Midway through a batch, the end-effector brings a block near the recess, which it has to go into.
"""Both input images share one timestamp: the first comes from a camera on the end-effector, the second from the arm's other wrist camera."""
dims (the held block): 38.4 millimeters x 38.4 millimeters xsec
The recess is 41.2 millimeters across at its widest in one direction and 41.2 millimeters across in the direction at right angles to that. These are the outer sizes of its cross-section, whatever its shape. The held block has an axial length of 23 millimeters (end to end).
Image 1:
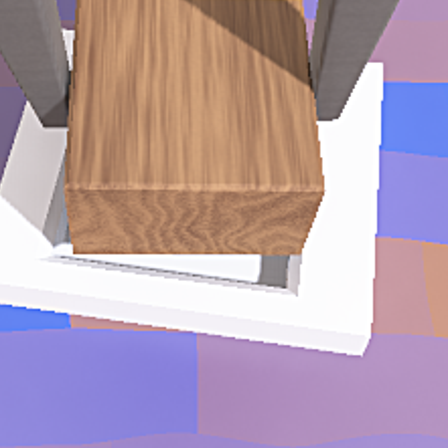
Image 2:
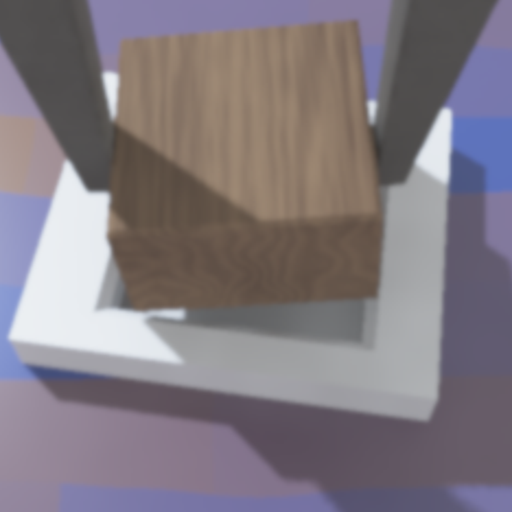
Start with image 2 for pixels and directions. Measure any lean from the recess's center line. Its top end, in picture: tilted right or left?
left
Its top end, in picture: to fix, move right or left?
right
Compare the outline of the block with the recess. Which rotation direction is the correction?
Clockwise
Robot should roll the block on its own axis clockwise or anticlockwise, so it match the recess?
clockwise
